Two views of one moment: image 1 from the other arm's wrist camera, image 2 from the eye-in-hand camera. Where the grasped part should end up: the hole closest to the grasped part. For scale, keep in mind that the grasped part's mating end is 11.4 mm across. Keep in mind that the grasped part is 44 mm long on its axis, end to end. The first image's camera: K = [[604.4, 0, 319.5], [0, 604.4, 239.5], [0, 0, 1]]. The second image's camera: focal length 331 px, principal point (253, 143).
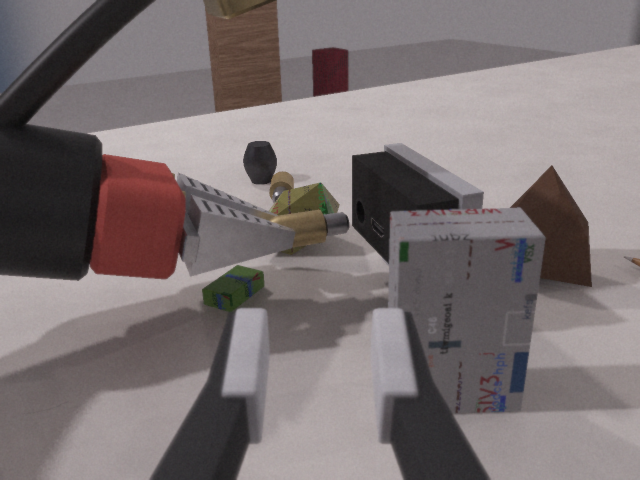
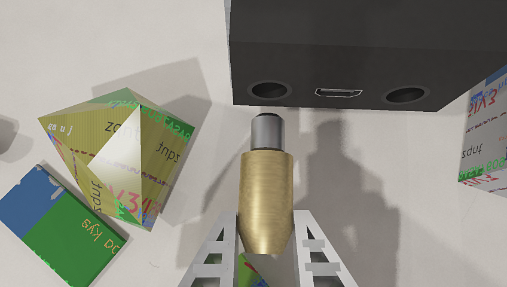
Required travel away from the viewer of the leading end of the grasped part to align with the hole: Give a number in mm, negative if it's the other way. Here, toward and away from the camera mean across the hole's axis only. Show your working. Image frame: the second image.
The second image: tip at (268, 117), hole at (269, 90)
The first image: tip at (346, 222), hole at (360, 212)
Let g be the gap along the axis, d the offset away from the second image's camera, and s the offset to the right in the second image
s ≈ -0.3 mm
In the second image it looks 8.8 mm out along the axis: 0.9 g + 0.44 d = 8.8
In the first image it looks 4.2 mm across the axis (down is positive): 0.94 d + 0.34 s = 4.2
Solving: g = 7.5 mm, d = 4.6 mm
Final answer: -4.6

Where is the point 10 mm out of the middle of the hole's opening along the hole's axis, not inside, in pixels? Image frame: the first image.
(342, 214)

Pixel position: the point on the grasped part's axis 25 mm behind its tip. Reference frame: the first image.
(300, 229)

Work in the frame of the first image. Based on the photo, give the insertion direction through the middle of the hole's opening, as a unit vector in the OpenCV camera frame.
[0.95, -0.15, 0.27]

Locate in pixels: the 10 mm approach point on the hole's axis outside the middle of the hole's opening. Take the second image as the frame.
(269, 118)

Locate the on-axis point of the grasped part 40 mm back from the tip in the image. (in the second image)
(264, 240)

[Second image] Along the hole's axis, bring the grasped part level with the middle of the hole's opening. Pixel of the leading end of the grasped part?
(268, 96)

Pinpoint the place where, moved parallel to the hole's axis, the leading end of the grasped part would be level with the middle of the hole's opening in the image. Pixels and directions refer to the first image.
(360, 220)

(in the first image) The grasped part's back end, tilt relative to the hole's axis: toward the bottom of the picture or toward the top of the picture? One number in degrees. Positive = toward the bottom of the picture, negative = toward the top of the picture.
0
